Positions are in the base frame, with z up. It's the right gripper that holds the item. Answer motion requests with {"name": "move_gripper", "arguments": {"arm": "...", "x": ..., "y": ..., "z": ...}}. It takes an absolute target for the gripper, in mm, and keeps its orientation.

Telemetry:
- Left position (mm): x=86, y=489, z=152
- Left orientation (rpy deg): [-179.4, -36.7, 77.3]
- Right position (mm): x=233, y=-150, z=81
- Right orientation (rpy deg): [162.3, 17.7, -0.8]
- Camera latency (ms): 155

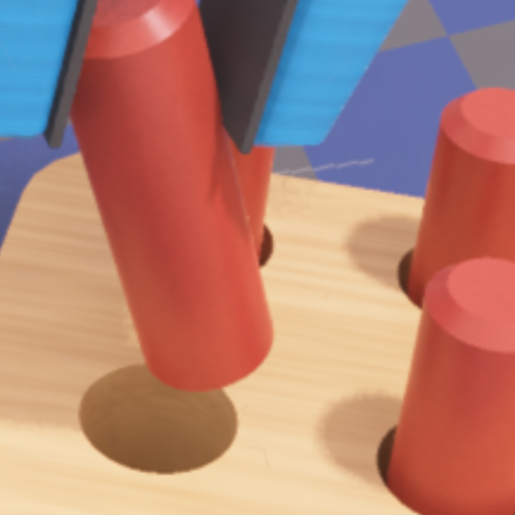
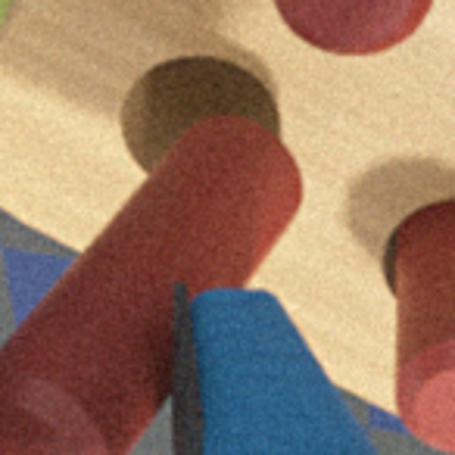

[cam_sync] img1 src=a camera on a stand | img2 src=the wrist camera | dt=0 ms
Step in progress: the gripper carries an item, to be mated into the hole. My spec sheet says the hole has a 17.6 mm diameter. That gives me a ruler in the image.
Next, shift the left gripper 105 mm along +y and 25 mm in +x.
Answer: {"name": "move_gripper", "arguments": {"arm": "left", "x": 111, "y": 594, "z": 152}}

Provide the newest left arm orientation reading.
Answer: [-179.4, -36.7, 77.3]
